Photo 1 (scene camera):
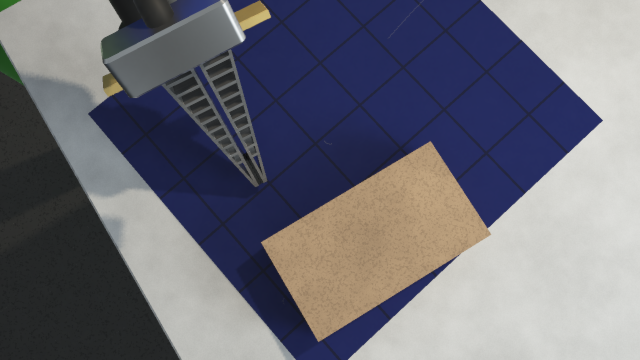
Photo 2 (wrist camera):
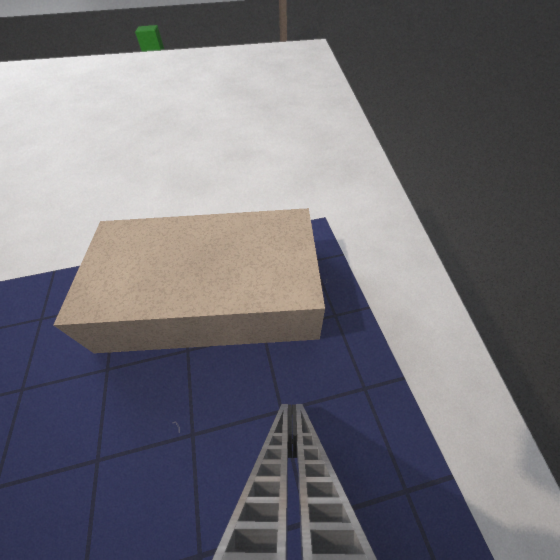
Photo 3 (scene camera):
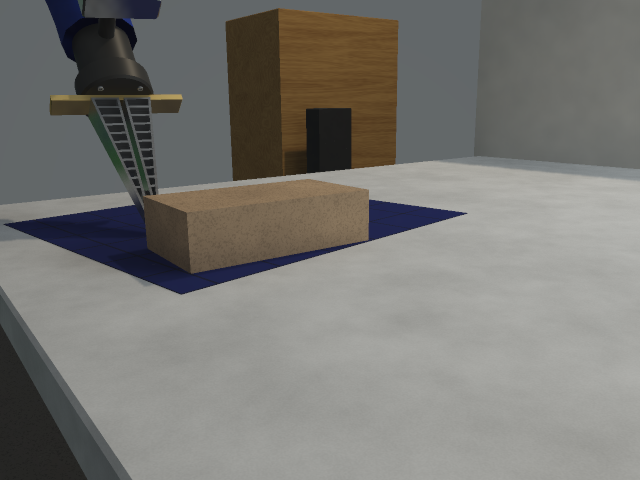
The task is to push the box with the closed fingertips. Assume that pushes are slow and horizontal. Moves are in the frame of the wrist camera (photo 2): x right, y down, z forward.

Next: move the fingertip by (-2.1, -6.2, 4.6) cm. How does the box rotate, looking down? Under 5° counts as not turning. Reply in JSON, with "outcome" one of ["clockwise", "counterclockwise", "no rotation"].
{"outcome": "counterclockwise"}

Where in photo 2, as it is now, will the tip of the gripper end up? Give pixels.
(257, 292)

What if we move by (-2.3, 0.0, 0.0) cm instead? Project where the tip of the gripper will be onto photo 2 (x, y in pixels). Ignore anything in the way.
(247, 413)

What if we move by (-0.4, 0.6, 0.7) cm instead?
(284, 419)
